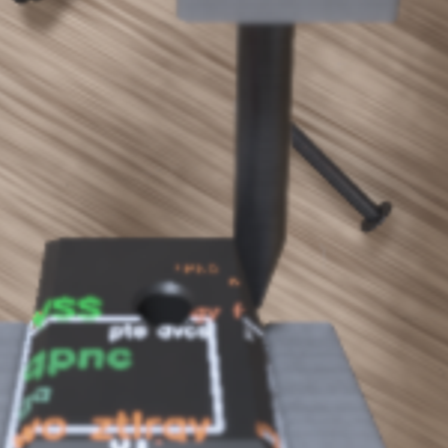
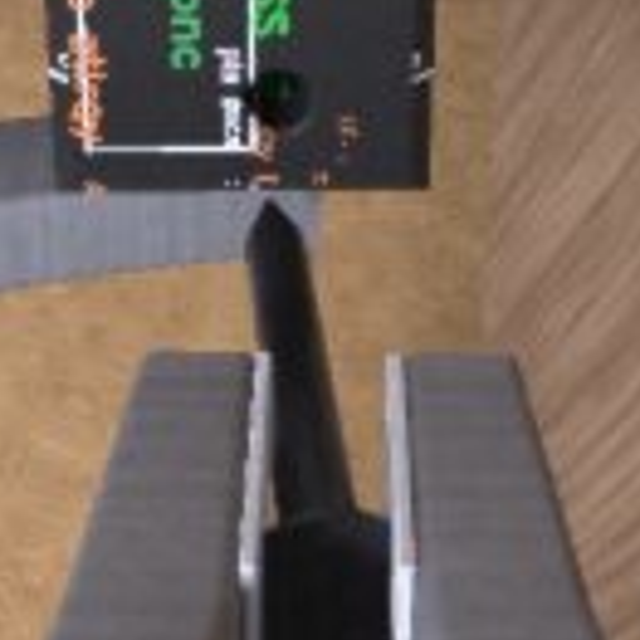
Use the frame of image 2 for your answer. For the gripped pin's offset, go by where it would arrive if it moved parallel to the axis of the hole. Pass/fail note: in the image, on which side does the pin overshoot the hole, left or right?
Left

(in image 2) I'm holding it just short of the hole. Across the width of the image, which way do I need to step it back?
To the right.

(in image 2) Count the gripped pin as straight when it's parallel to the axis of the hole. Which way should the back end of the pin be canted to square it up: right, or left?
It should be canted left.

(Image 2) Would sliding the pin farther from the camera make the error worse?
Yes

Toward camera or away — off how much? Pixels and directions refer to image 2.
10 mm away from the camera.
